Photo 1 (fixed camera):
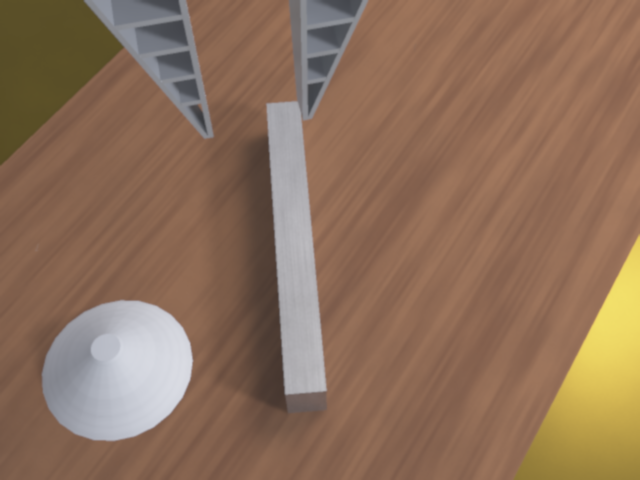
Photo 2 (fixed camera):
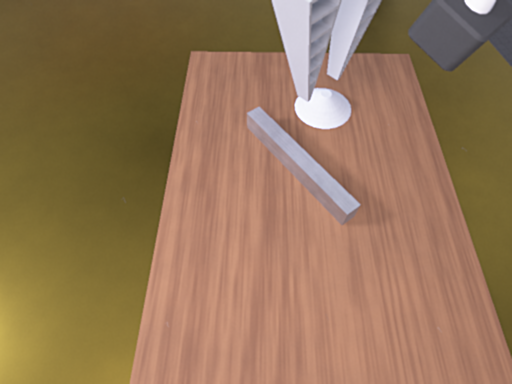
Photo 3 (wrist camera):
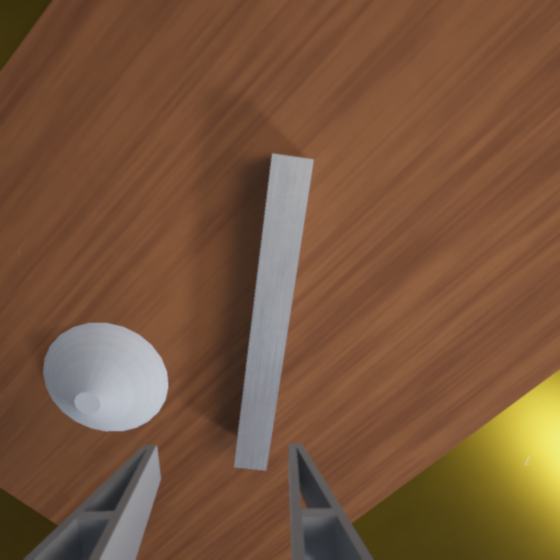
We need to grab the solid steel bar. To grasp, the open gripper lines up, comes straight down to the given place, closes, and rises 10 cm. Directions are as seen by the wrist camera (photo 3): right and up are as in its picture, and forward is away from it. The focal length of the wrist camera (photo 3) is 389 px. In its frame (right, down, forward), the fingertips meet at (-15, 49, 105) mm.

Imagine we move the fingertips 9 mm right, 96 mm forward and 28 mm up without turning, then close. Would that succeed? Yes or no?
Yes

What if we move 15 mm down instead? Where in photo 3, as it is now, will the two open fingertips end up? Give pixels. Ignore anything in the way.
(158, 519) and (288, 517)

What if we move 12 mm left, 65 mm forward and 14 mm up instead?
(177, 359) and (257, 358)

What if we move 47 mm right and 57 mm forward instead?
(315, 397) and (399, 397)

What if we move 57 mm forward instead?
(201, 397) and (285, 397)

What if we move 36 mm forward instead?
(190, 414) and (286, 413)

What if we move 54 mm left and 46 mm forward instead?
(55, 406) and (146, 405)

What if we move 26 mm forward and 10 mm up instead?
(183, 396) and (286, 395)

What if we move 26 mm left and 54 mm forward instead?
(136, 400) and (222, 399)
